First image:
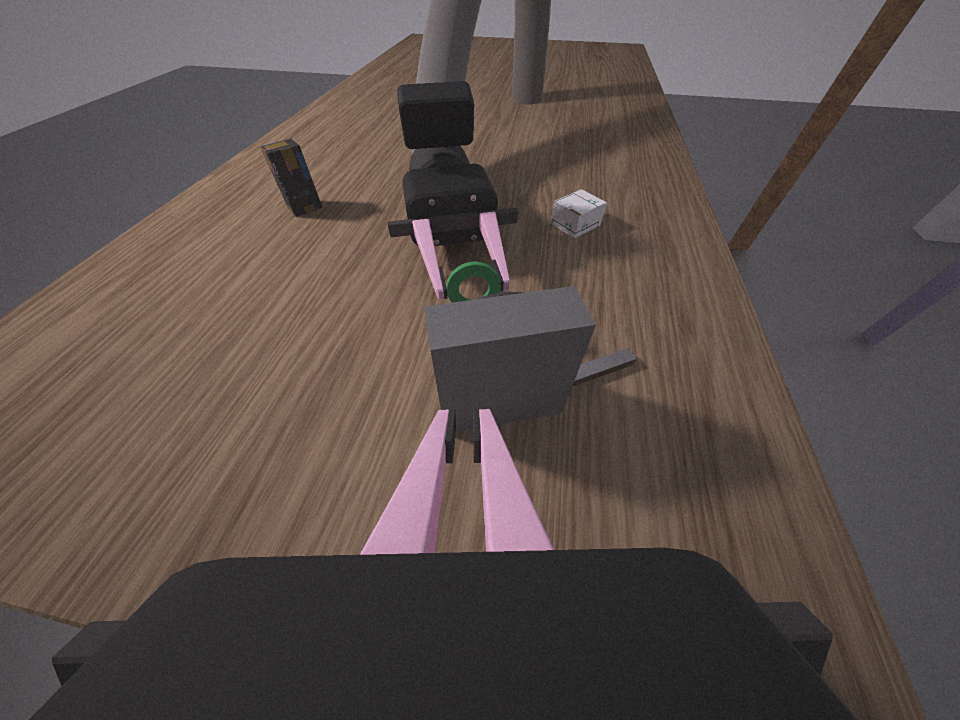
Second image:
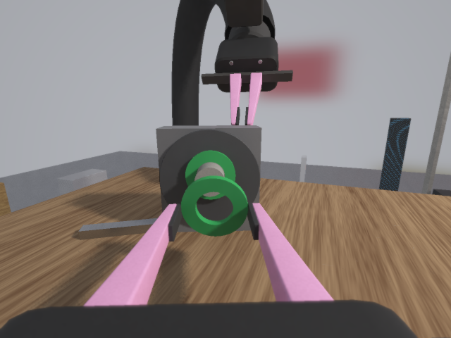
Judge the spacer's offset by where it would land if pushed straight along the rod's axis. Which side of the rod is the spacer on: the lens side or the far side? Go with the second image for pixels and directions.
the far side
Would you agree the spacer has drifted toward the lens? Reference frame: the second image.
No
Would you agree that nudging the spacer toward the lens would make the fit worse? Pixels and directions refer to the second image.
No
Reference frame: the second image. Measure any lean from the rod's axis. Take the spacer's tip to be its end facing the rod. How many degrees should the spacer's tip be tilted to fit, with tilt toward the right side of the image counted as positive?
-3°
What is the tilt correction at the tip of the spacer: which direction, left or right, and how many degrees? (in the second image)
Left, 3°
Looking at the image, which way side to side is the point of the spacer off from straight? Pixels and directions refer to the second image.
Right
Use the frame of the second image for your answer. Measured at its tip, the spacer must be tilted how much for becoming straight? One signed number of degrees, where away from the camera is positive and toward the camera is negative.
+8°
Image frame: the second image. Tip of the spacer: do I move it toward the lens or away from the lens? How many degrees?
Away from the lens, 8°
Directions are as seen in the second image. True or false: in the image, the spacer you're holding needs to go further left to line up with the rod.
True
